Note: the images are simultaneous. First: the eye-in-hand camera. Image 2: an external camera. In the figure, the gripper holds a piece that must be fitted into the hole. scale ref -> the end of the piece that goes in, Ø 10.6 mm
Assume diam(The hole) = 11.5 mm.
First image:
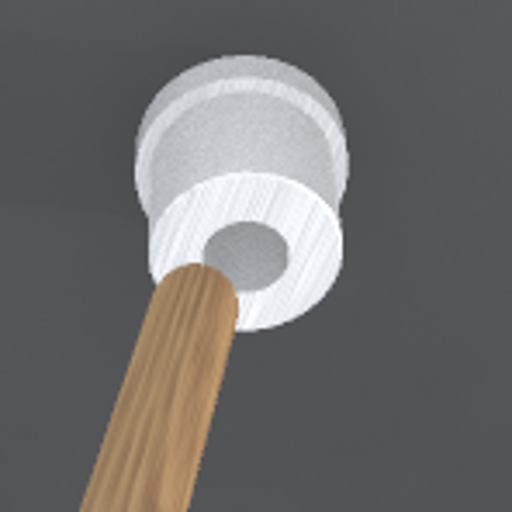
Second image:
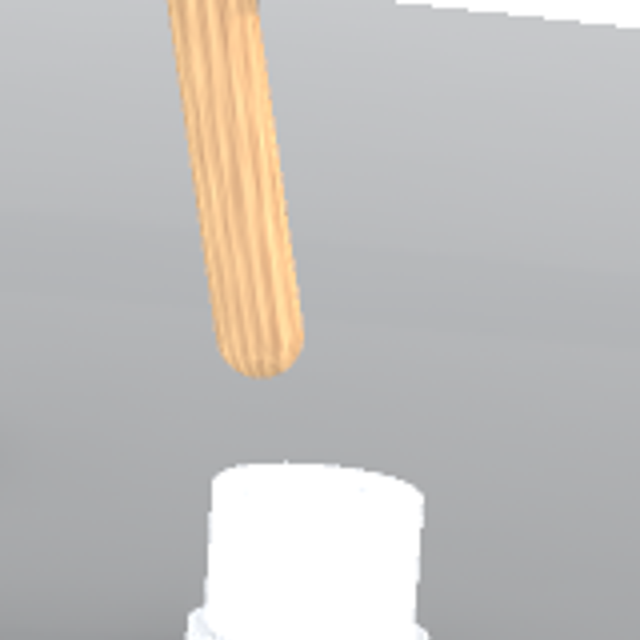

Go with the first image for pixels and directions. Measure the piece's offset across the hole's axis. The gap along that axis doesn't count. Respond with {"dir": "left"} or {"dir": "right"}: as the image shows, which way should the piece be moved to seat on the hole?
{"dir": "right"}
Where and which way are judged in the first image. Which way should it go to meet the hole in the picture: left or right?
Right
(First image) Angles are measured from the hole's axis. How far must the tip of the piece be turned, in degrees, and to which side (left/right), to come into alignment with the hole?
10 degrees, left
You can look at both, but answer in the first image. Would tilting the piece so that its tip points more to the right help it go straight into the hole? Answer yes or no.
no
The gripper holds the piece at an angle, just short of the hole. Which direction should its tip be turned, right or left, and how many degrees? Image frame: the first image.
Left, 10 degrees
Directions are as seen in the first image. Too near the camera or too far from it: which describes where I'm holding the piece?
Too near the camera.
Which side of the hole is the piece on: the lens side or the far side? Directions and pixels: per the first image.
the lens side
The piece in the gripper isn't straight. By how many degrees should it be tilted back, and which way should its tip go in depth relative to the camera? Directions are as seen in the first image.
6°, tip toward the camera
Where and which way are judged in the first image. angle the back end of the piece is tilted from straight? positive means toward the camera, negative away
+6°
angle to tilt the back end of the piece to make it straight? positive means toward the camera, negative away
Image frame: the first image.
-6°
